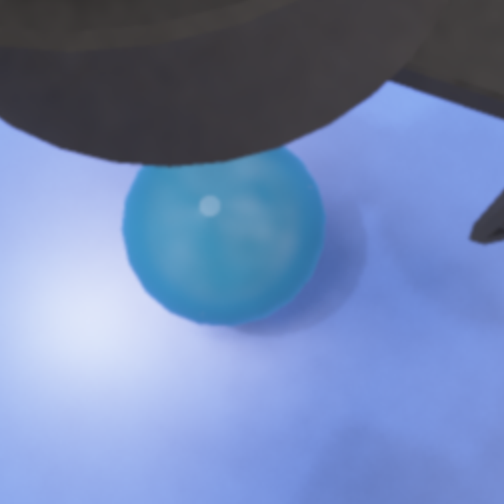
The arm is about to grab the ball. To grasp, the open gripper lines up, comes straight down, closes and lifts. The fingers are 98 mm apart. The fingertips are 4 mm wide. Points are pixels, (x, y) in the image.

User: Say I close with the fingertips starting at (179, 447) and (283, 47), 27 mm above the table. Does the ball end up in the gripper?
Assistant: Yes
